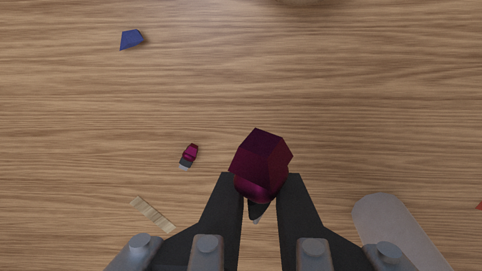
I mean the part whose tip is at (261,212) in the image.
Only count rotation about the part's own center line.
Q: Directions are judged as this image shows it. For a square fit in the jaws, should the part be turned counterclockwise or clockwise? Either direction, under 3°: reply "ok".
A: counterclockwise

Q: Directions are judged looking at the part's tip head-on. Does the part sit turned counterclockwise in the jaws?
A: yes

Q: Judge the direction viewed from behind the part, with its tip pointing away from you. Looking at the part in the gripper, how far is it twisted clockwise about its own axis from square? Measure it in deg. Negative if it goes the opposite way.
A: 29

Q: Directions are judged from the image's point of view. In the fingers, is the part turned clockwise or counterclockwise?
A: clockwise
